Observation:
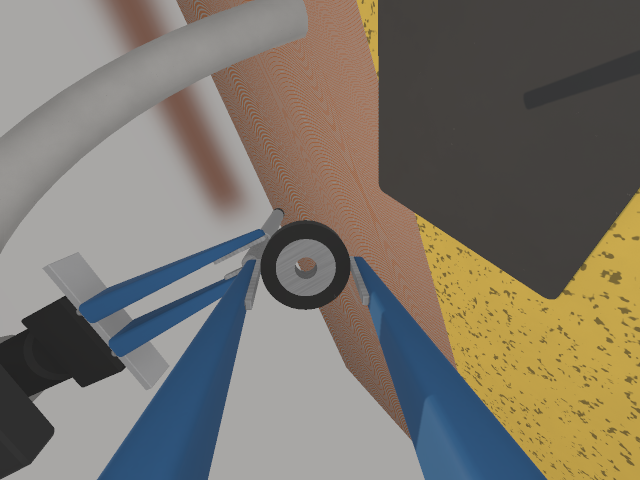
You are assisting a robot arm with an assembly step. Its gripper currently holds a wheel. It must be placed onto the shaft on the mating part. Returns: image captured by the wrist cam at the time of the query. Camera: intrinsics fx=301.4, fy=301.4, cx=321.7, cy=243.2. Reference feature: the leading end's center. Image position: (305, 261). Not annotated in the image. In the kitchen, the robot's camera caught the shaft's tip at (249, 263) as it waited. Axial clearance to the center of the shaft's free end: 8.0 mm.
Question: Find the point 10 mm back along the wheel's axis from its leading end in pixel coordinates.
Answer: (305, 267)

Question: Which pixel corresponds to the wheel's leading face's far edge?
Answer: (293, 298)

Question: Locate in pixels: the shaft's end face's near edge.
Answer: (251, 257)

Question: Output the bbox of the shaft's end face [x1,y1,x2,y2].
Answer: [242, 256, 257, 270]

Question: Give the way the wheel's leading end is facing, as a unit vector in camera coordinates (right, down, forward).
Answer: [-0.07, -0.23, 0.97]

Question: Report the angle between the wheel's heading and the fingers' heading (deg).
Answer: 9

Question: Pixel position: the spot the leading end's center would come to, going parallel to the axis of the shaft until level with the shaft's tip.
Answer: (305, 256)

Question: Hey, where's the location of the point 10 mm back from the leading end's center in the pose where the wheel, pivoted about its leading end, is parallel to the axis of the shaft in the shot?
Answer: (305, 268)

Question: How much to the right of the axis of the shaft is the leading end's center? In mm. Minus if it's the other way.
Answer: +25.8

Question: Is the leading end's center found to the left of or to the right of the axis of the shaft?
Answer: Right

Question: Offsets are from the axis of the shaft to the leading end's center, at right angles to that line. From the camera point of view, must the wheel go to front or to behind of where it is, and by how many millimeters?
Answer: To behind, 12.3 mm

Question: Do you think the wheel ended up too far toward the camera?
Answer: Yes
